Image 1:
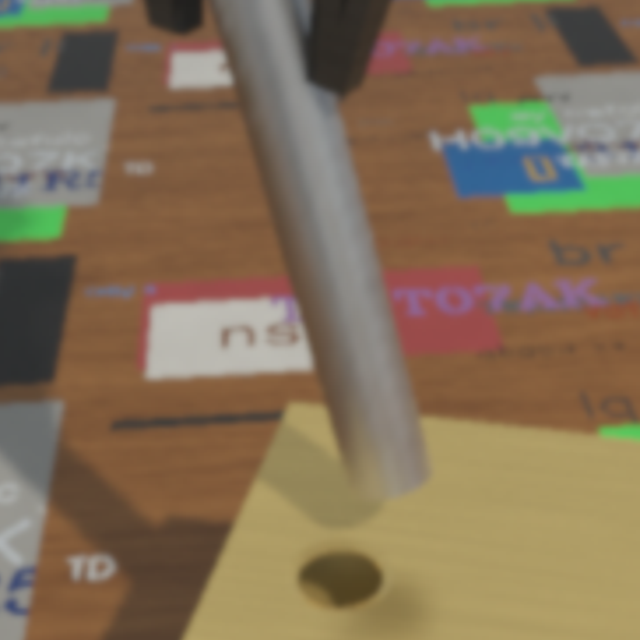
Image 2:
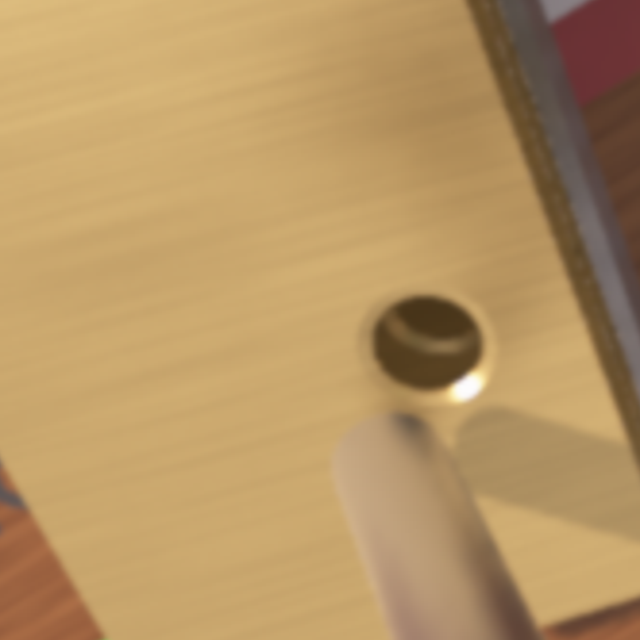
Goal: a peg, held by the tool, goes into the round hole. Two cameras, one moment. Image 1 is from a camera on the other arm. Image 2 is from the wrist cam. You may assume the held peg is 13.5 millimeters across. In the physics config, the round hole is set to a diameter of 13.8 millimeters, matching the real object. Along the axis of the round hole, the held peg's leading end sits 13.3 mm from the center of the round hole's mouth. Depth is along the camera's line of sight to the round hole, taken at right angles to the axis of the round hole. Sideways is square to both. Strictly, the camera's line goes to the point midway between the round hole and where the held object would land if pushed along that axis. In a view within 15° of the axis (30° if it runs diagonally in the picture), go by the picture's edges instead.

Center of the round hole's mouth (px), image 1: (340, 573)
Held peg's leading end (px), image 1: (390, 477)
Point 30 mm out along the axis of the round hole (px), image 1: (335, 414)
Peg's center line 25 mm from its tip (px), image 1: (350, 332)
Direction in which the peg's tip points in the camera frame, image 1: [0.26, 0.90, 0.36]
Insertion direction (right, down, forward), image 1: [0.03, 0.85, 0.52]
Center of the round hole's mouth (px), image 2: (427, 346)
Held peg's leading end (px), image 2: (390, 462)
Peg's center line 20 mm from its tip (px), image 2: (424, 540)
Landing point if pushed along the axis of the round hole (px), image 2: (402, 417)
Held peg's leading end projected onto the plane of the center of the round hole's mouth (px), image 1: (390, 545)
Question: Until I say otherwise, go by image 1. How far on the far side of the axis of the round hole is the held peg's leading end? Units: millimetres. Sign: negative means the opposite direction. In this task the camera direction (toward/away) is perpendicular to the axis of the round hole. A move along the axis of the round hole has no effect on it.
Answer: 6.9
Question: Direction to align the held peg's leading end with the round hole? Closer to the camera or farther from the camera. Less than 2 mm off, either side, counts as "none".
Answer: Closer
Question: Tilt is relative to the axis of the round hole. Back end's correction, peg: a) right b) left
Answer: a
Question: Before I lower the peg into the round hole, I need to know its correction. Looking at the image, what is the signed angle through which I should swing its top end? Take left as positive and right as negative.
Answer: -13.5°
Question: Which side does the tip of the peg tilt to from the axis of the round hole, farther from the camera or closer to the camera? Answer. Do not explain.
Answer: Closer
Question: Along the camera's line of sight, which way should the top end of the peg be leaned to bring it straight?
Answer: Toward the camera
